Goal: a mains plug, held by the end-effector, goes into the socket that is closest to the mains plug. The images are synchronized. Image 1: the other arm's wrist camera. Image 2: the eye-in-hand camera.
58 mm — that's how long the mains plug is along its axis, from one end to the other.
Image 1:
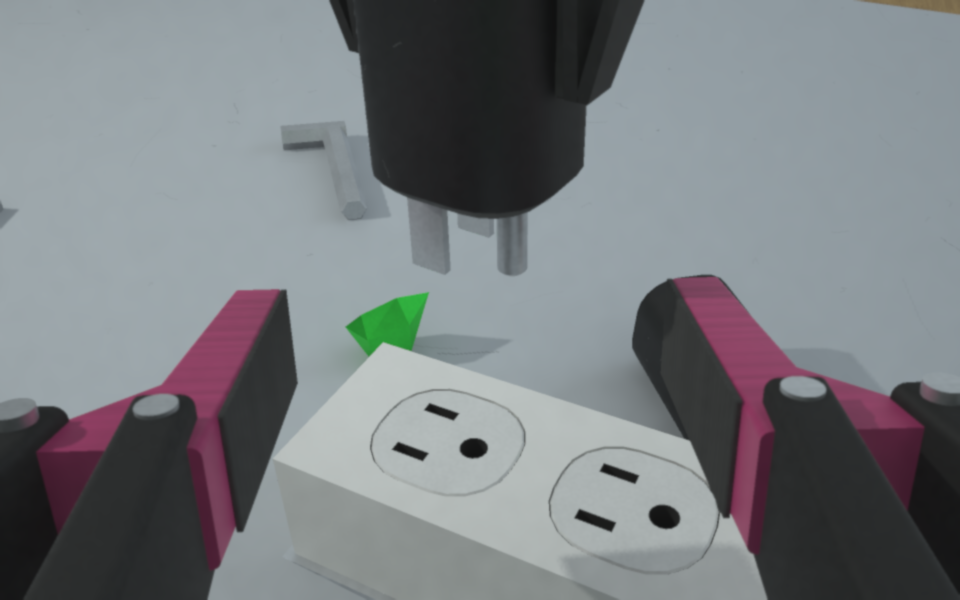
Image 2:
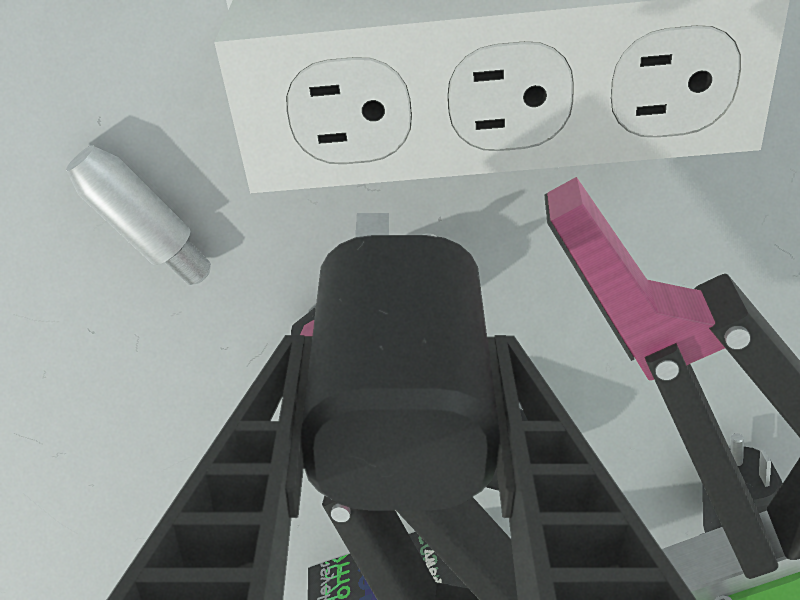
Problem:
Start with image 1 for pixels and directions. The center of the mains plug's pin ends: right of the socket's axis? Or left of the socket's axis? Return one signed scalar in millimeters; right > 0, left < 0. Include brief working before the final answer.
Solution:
Tip at [480, 259], socket at [448, 438]
Gap along the axis ≈ 49.8 mm
Pushed straight in, it lands at [487, 474]
Its miss has a component of 37.5 px right
Scale that way ≈ 5.05 px/mm
Offset = 37.5 / 5.05 = 7.4 mm
Answer: 7.4

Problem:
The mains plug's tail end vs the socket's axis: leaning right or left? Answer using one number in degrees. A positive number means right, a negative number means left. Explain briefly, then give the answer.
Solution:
Tip at [480, 259]
30 mm back along its center line: [475, 79]
If it were straight, that would be at [475, 79]
The difference has a component of 0.0 px right
At about 7.16 px/mm, that's 0.0 / 7.16 = 0.0 mm
Its tail end leans asin(0.0 / 30) = 0° that way
Answer: 0

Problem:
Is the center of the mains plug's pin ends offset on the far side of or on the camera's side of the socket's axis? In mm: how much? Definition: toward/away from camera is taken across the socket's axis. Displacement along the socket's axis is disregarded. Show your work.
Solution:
Image 1: tip at [480, 259], socket at [448, 438]
Image 2: tip at [398, 241], socket at [349, 113]
Let g be the gap along the axis, d the offset away from image 1's camera, and s the offset to the right in image 1
s ≈ 7.4 mm
In image 1 it looks 28.0 mm out along the axis: 0.71 g + 0.71 d - 0.02 s = 28.0
In image 2 it looks 24.1 mm out along the axis: 0.44 g - 0.66 d - 0.61 s = 24.1
Solving: g = 49.8 mm, d = -10.2 mm
Answer: camera's side, 10.2 mm

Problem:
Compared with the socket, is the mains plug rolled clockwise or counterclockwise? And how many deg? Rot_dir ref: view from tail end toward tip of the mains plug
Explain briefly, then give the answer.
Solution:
Across its tip, its midline runs from [439, 244] to [525, 273]
Matched to the socket, that would run from [436, 247] to [527, 271]
So it's rolled about 6° clockwise
Answer: clockwise, 6 degrees
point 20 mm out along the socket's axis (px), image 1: [443, 363]
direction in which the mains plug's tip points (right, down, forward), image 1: [0.03, 0.81, 0.59]
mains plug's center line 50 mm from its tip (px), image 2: [400, 424]
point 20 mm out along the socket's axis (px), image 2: [345, 152]
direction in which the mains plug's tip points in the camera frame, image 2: [0.00, -0.62, 0.78]
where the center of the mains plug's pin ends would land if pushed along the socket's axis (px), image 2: [398, 127]

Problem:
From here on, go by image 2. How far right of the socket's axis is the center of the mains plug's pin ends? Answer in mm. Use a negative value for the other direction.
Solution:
12.1
